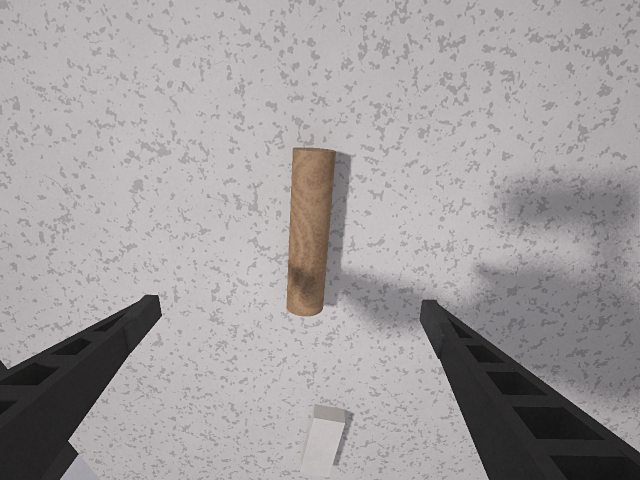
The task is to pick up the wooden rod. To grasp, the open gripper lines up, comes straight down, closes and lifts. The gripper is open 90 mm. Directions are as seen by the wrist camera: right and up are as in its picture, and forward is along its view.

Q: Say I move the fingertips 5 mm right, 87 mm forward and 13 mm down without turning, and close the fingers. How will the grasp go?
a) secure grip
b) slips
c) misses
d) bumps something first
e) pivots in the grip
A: a

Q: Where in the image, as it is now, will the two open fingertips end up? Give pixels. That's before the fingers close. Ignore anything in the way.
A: (237, 298) and (385, 301)

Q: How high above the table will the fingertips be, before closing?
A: 7 mm
